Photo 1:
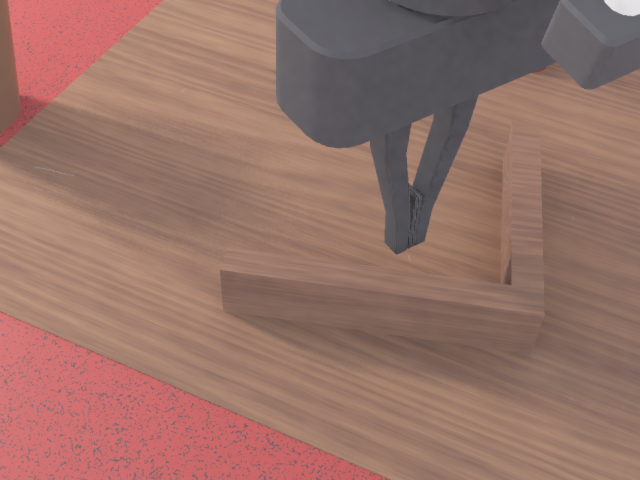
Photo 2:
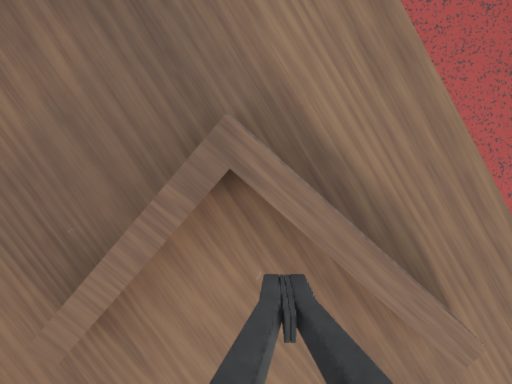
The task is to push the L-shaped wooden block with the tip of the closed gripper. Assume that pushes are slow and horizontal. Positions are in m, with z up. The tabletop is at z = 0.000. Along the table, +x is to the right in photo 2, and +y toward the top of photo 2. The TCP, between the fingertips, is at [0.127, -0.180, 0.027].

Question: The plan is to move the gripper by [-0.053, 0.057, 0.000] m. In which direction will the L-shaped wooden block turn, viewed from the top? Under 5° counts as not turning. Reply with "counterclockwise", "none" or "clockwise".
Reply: none

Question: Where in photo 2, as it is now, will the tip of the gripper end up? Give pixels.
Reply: [168, 166]
